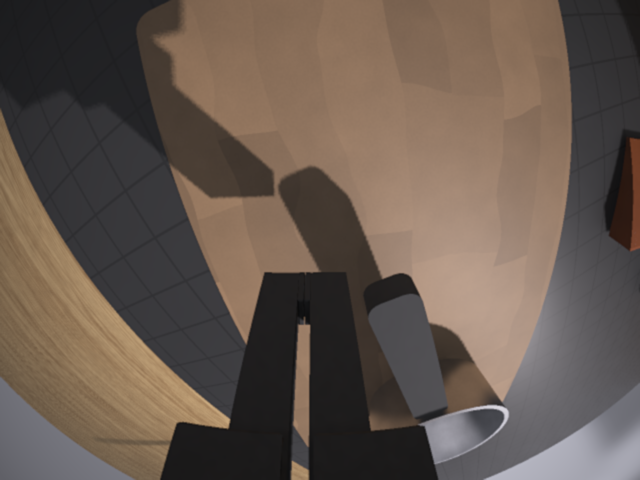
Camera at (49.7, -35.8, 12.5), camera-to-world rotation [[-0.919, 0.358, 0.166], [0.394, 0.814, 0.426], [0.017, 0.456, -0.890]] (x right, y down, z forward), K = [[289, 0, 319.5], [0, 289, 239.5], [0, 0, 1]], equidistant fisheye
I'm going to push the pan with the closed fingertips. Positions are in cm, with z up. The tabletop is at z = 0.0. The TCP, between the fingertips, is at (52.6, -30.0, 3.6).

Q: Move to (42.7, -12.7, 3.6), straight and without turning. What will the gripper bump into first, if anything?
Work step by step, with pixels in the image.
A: Path of the gripper's tip: (305, 283) to (516, 396)
Height above the table: 3.6 cm to 3.6 cm
After 1.2 cm, a finger hits the pan at (366, 303).
Answer: The pan

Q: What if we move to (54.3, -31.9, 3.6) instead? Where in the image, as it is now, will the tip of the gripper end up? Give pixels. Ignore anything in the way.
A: (243, 259)
